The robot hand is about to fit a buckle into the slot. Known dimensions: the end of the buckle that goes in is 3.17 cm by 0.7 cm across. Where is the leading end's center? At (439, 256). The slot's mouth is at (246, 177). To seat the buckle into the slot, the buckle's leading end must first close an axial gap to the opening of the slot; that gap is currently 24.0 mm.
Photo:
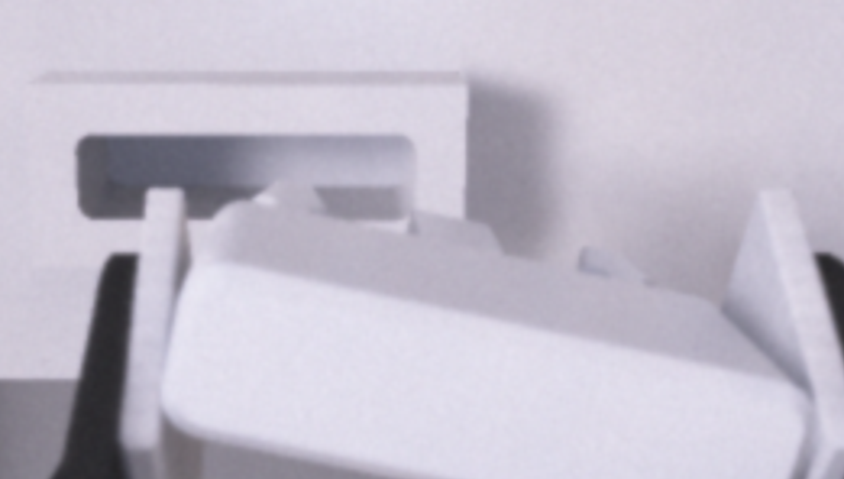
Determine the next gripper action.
Twist the buckle 12 degrees anticlockwise, as seen from its back end. Move the buckle 17.4 mm to the left and 2.1 mm toward the top of the picture. Then push it straight in.

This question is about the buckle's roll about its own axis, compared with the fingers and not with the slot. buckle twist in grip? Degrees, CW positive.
+12°

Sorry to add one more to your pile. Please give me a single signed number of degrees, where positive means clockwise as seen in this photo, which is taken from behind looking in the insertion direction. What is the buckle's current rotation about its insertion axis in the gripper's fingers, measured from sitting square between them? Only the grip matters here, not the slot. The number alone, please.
12

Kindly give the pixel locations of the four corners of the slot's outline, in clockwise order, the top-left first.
(74, 133), (417, 134), (415, 221), (78, 220)

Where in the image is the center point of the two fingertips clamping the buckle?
(459, 300)

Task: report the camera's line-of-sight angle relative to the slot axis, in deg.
11 degrees

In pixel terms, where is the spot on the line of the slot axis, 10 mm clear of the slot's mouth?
(238, 197)

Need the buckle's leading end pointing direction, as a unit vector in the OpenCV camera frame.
[0.00, -0.24, 0.97]

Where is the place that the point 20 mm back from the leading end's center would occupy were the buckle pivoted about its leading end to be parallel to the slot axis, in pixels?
(457, 324)

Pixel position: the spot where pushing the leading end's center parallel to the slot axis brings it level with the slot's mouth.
(424, 199)
